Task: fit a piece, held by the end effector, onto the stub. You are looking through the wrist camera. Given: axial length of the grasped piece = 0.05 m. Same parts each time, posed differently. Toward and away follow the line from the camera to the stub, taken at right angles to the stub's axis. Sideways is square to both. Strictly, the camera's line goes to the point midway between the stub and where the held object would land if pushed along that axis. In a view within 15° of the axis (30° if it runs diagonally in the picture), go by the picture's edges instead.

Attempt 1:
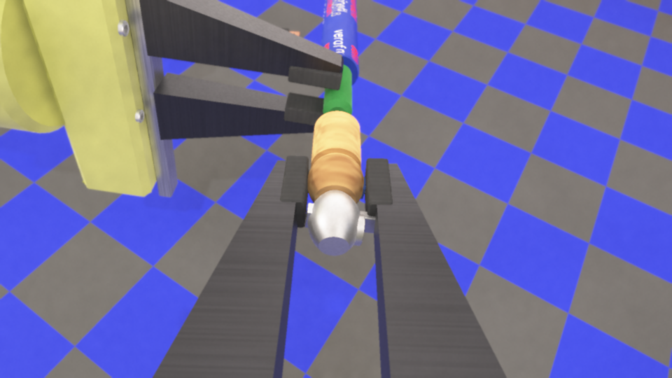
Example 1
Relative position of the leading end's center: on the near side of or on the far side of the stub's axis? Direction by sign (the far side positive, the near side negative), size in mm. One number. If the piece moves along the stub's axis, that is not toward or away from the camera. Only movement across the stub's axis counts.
0.0
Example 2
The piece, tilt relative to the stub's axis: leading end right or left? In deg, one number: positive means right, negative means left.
0
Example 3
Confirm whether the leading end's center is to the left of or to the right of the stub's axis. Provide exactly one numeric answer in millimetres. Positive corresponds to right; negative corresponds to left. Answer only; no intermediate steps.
0.0
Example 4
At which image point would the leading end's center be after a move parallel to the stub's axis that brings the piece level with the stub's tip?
(337, 114)
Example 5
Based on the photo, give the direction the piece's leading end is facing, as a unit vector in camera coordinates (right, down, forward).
[0.02, -0.70, 0.71]

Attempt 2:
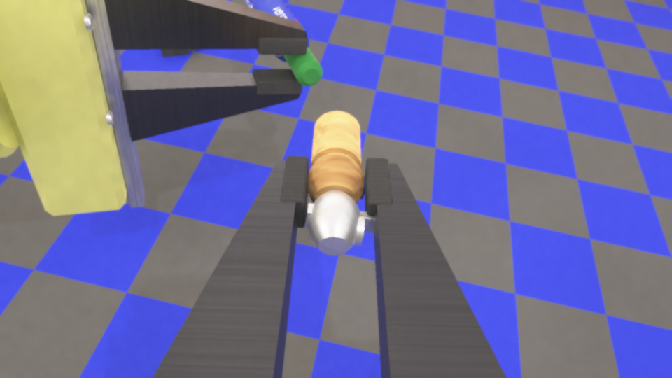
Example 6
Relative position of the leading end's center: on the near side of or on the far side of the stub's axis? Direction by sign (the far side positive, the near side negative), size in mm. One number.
3.9
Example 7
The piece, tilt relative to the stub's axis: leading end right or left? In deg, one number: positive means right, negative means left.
19
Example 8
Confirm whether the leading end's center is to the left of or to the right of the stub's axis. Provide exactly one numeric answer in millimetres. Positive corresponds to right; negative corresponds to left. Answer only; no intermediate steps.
-2.2
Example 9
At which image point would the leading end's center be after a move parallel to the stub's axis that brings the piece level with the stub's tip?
(311, 87)
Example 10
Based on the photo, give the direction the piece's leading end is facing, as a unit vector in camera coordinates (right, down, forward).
[0.02, -0.70, 0.71]

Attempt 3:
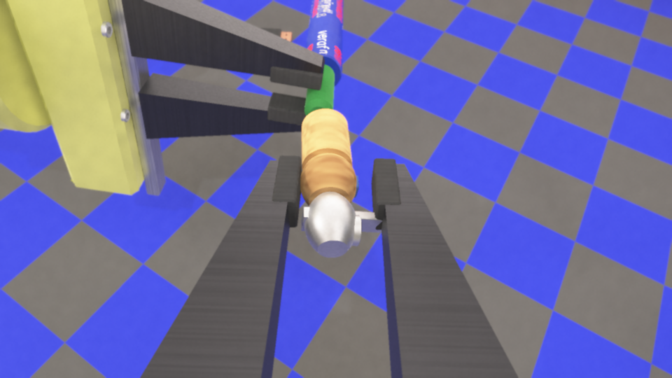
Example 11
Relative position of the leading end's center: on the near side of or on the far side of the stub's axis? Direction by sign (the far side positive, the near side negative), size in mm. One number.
-2.9
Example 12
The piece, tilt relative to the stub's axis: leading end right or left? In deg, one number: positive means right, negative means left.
-5
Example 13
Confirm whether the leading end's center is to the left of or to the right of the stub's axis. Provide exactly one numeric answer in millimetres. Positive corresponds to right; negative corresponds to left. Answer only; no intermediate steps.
2.5
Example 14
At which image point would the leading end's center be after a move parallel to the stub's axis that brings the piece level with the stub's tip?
(325, 108)
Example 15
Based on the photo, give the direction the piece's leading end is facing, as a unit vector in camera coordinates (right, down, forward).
[-0.05, -0.73, 0.68]
